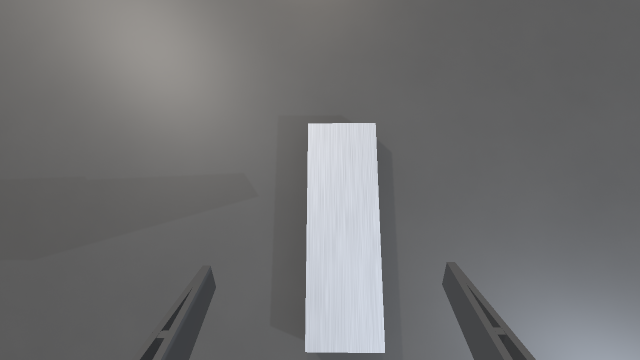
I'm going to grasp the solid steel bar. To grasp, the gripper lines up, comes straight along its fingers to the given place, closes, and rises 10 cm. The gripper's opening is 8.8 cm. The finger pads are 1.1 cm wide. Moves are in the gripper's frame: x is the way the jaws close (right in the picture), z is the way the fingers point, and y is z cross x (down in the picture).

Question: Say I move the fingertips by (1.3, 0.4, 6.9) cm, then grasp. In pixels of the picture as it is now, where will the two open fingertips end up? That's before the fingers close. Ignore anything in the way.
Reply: (273, 196) and (422, 193)

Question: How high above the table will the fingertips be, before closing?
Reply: 2.2 cm

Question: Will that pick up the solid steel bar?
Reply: No.

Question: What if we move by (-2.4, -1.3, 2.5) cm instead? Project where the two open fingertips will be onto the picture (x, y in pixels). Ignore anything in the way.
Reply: (172, 214) and (373, 211)

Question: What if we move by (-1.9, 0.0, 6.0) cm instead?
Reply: (214, 198) and (370, 195)

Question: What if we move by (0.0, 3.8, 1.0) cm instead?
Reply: (235, 321) and (423, 319)

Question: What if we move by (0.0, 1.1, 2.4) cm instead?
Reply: (234, 256) and (422, 254)

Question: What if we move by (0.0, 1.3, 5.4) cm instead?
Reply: (249, 221) and (405, 219)

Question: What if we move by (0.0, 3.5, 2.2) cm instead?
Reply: (241, 296) and (417, 294)
